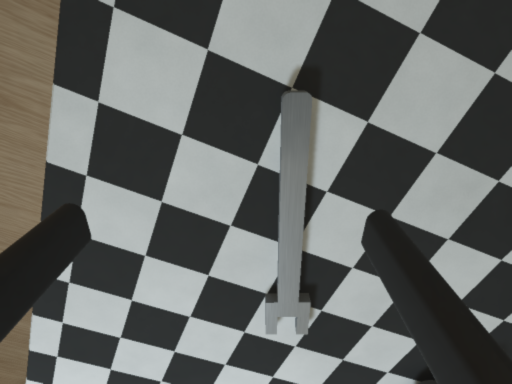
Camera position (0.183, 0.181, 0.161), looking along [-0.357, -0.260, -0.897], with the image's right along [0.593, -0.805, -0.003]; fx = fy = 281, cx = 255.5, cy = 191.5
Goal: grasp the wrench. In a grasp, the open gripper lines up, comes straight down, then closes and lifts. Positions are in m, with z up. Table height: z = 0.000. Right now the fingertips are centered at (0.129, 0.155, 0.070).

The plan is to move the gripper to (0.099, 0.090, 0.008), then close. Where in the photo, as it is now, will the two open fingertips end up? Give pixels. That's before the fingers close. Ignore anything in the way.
(214, 252) and (366, 254)

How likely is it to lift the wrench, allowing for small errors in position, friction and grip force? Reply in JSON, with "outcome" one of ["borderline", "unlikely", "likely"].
{"outcome": "borderline"}
